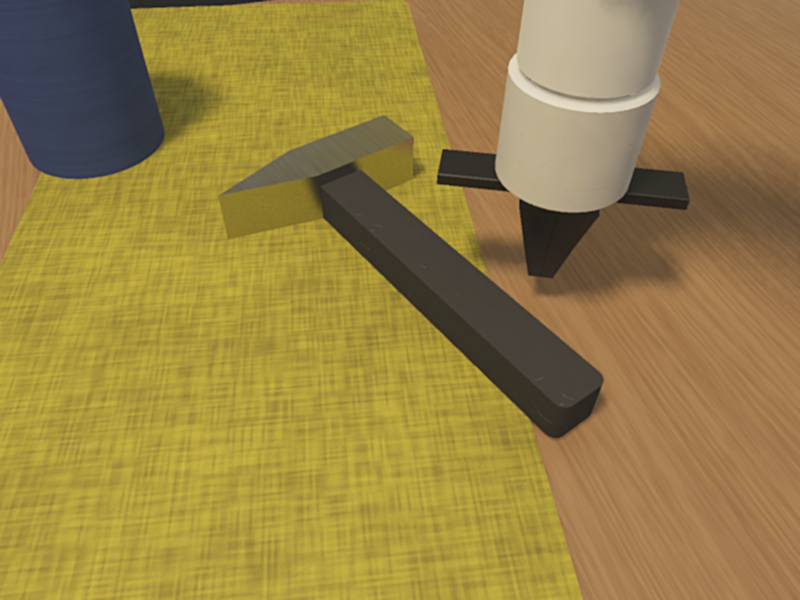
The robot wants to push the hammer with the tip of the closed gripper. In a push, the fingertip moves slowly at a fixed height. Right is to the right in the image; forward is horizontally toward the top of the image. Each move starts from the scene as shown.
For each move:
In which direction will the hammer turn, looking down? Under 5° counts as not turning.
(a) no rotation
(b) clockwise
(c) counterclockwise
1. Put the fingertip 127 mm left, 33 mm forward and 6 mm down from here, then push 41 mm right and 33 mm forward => c
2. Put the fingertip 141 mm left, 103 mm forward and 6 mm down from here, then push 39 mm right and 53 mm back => c
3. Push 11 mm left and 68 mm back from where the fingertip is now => b
